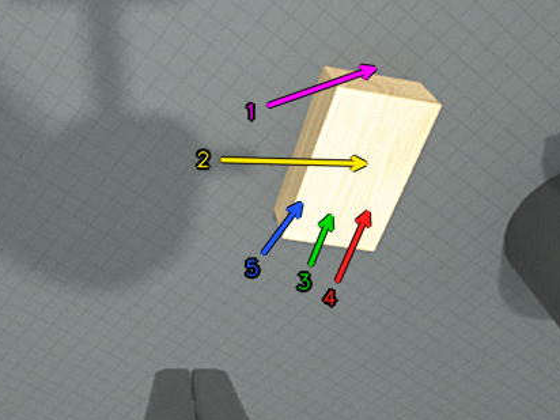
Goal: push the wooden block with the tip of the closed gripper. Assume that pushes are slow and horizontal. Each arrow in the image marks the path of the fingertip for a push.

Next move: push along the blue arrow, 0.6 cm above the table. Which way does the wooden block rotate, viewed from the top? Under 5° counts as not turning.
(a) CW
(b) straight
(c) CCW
b
